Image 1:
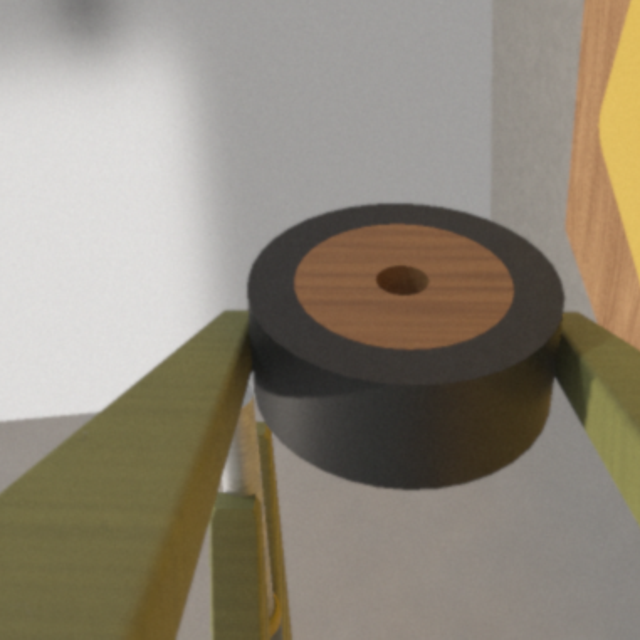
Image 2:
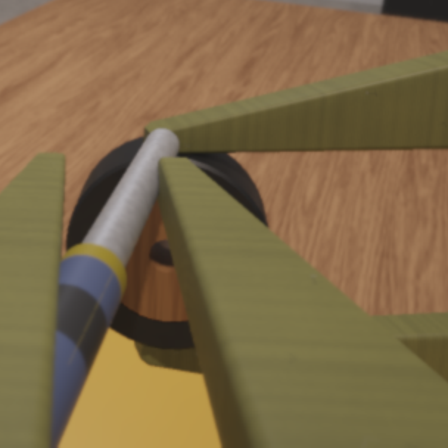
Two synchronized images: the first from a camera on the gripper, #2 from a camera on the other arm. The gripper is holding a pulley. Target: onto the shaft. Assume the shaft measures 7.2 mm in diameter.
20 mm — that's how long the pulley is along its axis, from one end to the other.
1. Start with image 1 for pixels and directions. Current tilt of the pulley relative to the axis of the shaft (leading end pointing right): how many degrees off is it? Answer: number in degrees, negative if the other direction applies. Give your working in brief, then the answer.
Leading end at (399, 380)
10 mm back along its center line: (400, 331)
If it were straight, that would be at (400, 335)
The difference has a component of 0.7 px right
At about 6.45 px/mm, that's 0.7 / 6.45 = 0.1 mm
Its tail end leans asin(0.1 / 10) = 1° that way, so its leading end points left
Answer: -1

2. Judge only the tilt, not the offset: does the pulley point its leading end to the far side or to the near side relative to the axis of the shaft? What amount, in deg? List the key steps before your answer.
Leading end at (399, 380)
10 mm back along its center line: (400, 331)
If it were straight, that would be at (400, 335)
The difference has a component of 4.9 px to the far side
At about 4.58 px/mm, that's 4.9 / 4.58 = 1.1 mm
Its tail end leans asin(1.1 / 10) = 6° that way, so its leading end points to the near side
Answer: near side, 6 degrees

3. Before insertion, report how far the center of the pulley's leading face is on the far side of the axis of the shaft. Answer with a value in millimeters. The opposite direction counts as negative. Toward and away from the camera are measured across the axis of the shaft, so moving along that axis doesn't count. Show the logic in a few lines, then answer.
Image 1: leading end at (399, 380), shaft at (231, 393)
Image 2: leading end at (166, 256), shaft at (162, 144)
Let g be the gap along the axis, d the offset away from image 1's camera, and s the offset to the right in image 1
s ≈ 27.7 mm
In image 1 it looks -1.5 mm out along the axis: 0.68 g + 0.73 d - 0.1 s = -1.5
In image 2 it looks 12.5 mm across the axis (right is positive): -0.94 d + 0.34 s = 12.5
Solving: g = 5.4 mm, d = -3.3 mm
Answer: -3.3

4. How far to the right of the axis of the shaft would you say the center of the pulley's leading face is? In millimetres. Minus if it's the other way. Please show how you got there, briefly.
Leading end at (399, 380), shaft at (231, 393)
Gap along the axis ≈ 5.2 mm
Pushed straight on, it lands at (398, 403)
Its miss has a component of 166.0 px right
Scale that way ≈ 6.0 px/mm
Offset = 166.0 / 6.0 = 27.7 mm
Answer: 27.7
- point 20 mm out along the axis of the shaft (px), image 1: (221, 305)
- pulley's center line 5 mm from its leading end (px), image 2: (167, 247)
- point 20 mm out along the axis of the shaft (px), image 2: (175, 121)
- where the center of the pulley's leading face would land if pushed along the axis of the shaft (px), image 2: (163, 265)

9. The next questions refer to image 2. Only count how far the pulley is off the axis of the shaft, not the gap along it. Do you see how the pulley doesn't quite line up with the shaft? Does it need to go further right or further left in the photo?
It needs to go further left.

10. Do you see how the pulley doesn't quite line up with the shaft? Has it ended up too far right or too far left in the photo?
It's ended up too far right.
